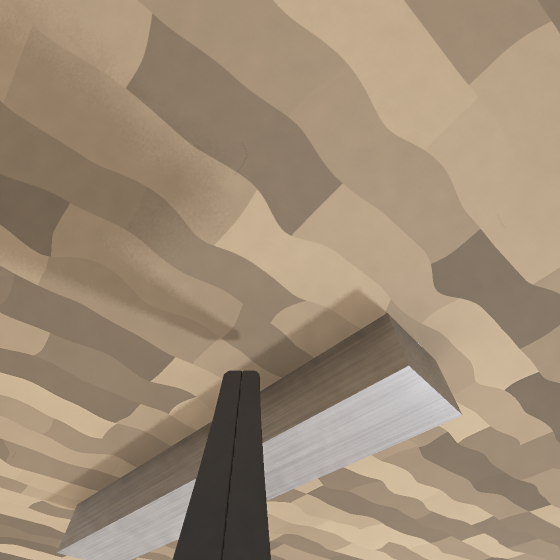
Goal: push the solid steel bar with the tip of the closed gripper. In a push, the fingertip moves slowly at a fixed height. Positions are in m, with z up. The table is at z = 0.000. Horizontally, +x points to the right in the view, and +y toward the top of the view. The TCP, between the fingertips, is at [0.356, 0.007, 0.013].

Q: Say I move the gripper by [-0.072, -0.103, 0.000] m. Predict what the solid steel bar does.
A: It slides along with almost no turn.

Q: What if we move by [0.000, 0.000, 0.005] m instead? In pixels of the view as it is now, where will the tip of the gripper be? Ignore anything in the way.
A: [241, 386]

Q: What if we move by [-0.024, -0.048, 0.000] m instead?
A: [195, 444]

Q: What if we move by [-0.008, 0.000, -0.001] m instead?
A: [220, 371]

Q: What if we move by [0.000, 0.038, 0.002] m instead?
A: [233, 296]

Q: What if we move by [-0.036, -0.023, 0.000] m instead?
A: [156, 412]
